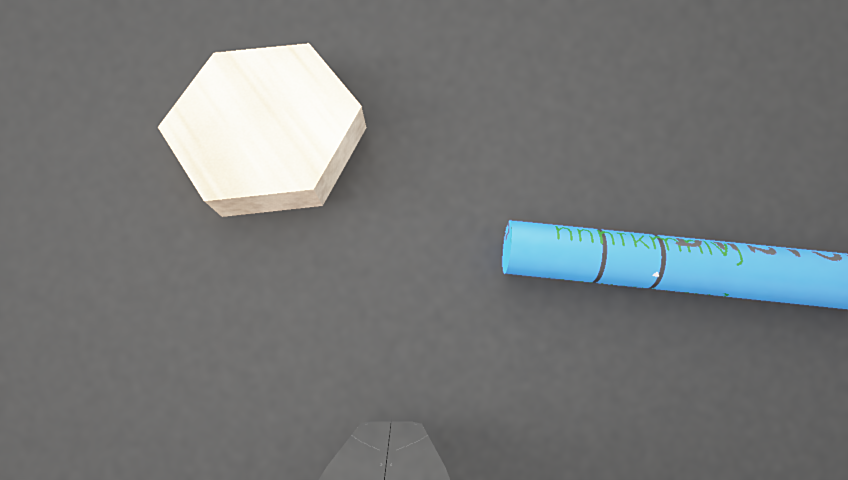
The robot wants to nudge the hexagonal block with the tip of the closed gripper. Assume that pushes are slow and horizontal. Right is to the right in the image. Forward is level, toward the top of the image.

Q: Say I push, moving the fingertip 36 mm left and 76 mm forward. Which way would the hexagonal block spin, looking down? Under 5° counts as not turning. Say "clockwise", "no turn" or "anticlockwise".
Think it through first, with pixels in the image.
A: The push goes from (391, 428) to (286, 177).
In the image, it goes mostly up.
The center of mass is at (266, 127).
The push's line passes through the center of mass.
Pushing up, through the center of mass, slides it with almost no turn.
Answer: no turn

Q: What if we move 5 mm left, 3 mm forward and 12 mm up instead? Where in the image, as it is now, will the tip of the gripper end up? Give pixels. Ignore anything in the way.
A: (367, 418)

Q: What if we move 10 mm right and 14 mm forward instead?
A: (430, 374)
